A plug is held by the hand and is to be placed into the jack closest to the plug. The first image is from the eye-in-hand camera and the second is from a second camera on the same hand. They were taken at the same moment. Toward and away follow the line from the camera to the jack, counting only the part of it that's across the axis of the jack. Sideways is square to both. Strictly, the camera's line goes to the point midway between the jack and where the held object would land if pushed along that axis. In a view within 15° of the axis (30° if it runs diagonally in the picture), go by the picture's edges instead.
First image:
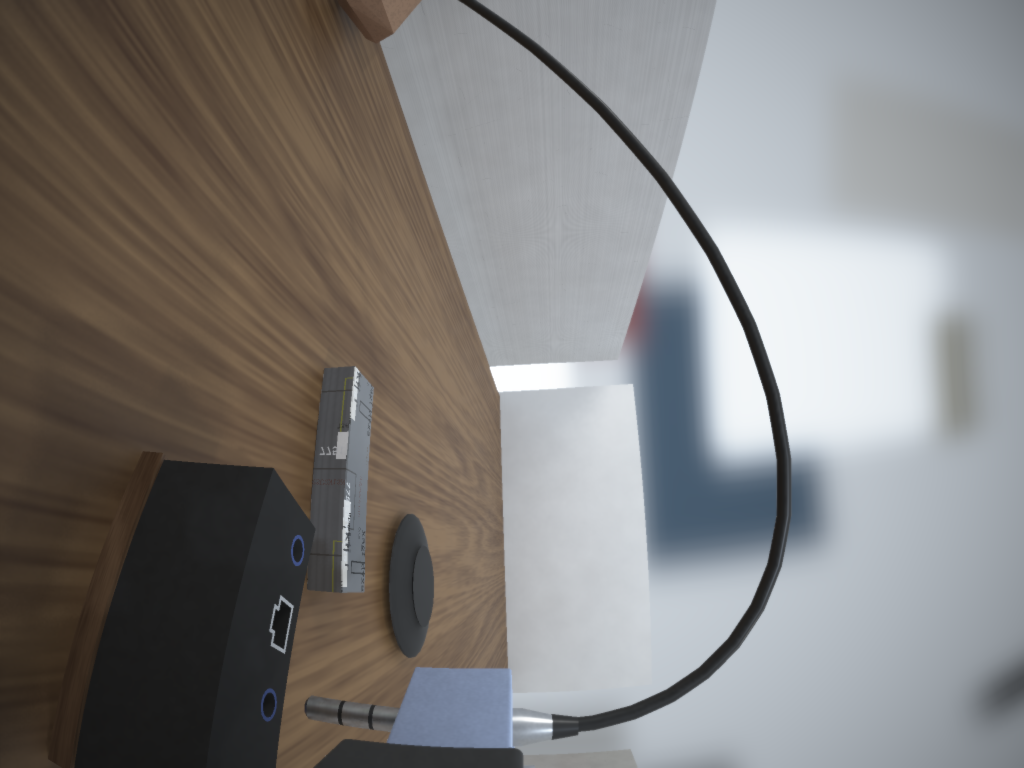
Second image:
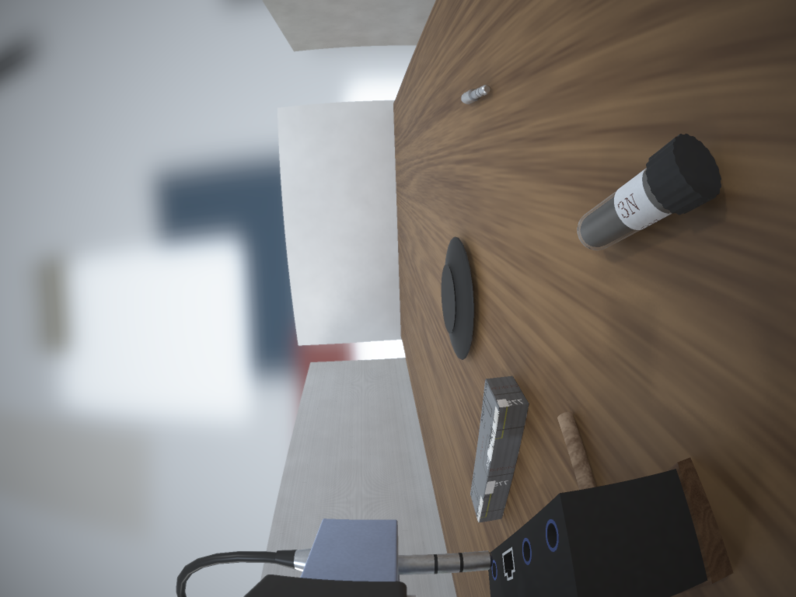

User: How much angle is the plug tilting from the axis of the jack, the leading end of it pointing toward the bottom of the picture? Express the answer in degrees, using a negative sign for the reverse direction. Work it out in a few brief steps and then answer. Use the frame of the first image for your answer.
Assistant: Leading end at [307, 706]
50 mm back along its center line: [514, 727]
If it were straight, that would be at [514, 725]
The difference has a component of 2.0 px toward the bottom of the picture
At about 4.04 px/mm, that's 2.0 / 4.04 = 0.5 mm
Its tail end leans asin(0.5 / 50) = 1° that way, so its leading end points toward the top of the picture
Answer: -1

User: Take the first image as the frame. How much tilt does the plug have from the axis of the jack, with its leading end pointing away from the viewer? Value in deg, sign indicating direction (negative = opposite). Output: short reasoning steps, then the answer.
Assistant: If it were straight, the plug would be seen about 68° from end-on
It's seen about 68° from end-on
Its tail end leans 68 - 68 = 0°
Answer: 0
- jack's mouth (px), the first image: [268, 704]
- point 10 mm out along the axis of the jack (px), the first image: [304, 712]
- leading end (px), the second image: [490, 559]
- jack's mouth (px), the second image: [526, 551]
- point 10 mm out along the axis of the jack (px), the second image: [495, 555]
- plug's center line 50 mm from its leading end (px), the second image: [323, 562]
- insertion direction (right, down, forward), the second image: [1.00, 0.00, 0.01]
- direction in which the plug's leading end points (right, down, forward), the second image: [1.00, 0.01, 0.01]
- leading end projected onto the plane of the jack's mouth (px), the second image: [525, 555]
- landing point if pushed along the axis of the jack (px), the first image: [267, 698]
